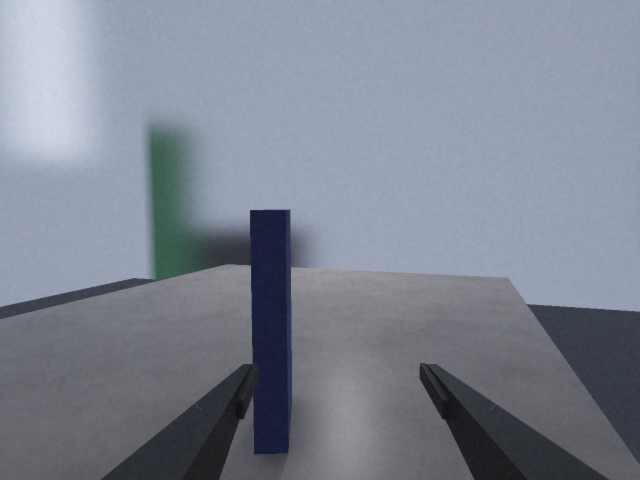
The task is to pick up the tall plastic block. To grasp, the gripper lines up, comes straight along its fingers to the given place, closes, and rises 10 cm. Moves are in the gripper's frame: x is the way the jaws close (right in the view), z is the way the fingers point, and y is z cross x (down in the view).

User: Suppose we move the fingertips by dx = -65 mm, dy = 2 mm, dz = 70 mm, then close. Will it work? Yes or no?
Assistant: No

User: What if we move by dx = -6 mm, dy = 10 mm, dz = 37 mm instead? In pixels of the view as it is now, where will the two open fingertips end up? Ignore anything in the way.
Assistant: (258, 358) and (385, 358)

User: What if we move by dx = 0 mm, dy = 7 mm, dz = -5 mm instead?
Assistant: (257, 394) and (422, 394)

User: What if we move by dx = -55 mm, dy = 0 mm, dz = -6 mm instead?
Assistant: (102, 377) and (268, 377)

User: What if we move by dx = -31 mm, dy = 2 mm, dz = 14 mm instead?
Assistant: (188, 360) and (333, 360)
